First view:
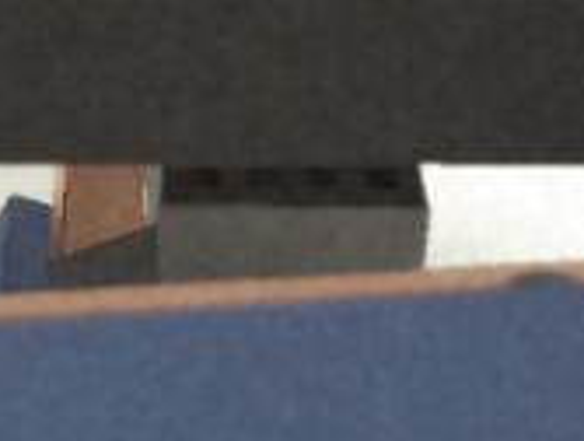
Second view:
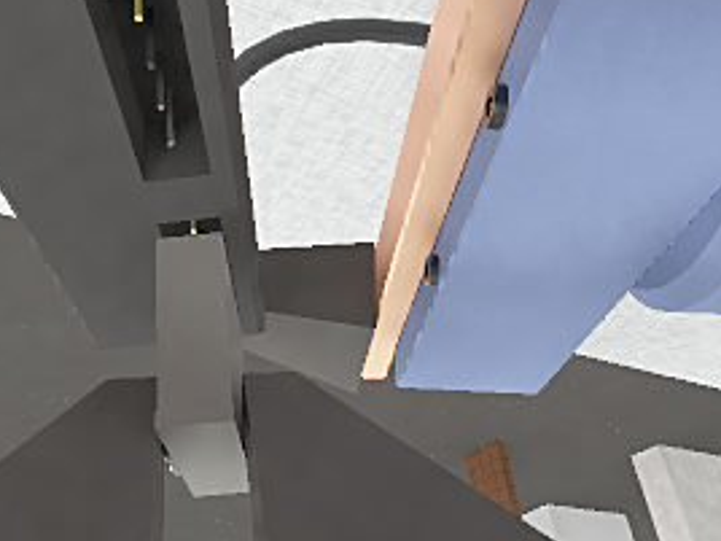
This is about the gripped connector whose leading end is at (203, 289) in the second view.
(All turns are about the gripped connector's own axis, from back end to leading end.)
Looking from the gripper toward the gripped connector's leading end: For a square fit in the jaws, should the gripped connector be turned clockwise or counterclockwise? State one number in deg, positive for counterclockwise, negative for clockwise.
-7
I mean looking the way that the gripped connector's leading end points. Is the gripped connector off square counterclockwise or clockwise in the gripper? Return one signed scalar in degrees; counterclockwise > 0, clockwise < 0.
+7
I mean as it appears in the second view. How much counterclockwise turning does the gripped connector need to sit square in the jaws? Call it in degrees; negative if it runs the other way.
-7
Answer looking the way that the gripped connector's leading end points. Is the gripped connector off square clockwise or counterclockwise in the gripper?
Counterclockwise
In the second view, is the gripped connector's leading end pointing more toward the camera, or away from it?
Away
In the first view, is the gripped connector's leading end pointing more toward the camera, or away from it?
Toward
